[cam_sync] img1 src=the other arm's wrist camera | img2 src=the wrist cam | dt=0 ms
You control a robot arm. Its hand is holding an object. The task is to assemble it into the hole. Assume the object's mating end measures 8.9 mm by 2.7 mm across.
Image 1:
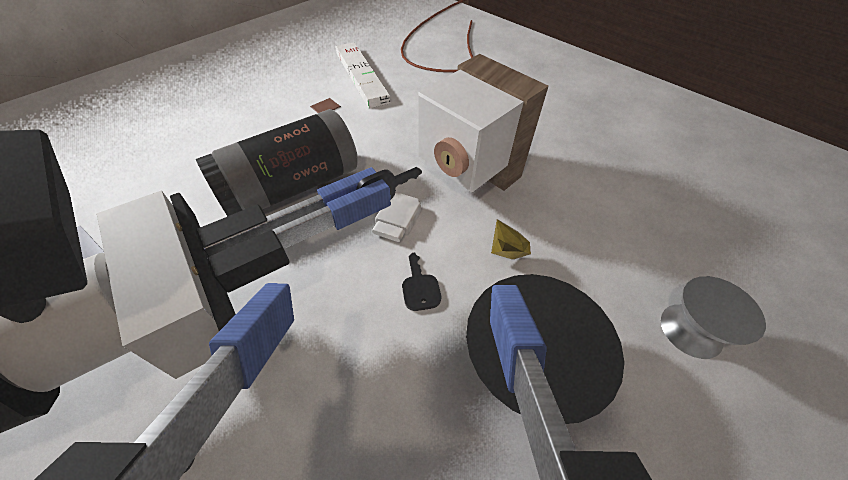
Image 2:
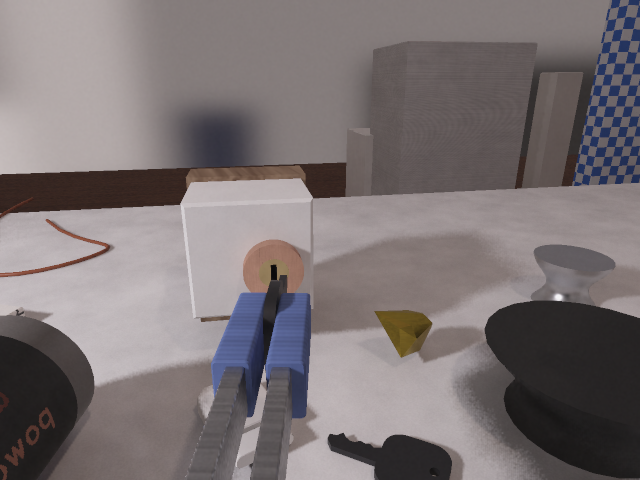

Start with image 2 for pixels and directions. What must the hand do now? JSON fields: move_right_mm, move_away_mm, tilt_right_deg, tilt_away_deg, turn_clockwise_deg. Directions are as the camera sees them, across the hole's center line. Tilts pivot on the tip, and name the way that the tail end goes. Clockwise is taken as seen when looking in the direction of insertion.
{"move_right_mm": -3.8, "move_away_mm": 9.4, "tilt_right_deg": 10, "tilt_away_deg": 2, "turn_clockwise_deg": 0}
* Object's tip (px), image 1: (420, 171)
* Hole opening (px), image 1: (447, 159)
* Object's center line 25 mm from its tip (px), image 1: (390, 184)
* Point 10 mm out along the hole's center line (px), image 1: (438, 165)
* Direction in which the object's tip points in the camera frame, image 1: [0.83, -0.43, 0.36]
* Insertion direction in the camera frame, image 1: [0.71, -0.55, 0.43]
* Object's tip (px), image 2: (284, 281)
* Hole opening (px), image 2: (273, 273)
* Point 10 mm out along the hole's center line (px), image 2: (275, 281)
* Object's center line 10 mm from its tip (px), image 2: (282, 292)
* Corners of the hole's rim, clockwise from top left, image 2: (270, 264), (276, 264), (277, 281), (271, 281)
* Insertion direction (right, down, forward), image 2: [-0.16, -0.34, 0.93]
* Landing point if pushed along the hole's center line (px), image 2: (278, 254)
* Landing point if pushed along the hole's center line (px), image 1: (451, 150)
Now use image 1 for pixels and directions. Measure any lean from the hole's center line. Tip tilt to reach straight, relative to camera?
6° away from the camera.
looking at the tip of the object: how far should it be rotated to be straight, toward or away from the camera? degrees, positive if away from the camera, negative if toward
+6°
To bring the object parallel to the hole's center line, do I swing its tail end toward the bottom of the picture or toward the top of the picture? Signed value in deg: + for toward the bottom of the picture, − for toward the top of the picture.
9
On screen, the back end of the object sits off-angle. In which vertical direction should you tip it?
Down
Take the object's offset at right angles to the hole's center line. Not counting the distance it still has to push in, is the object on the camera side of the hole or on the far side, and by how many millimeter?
On the camera side, 9.3 mm.
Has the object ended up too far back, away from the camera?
No
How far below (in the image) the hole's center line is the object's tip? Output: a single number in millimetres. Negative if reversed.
-4.1
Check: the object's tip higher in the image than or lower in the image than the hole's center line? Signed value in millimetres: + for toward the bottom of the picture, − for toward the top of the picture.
-4.1
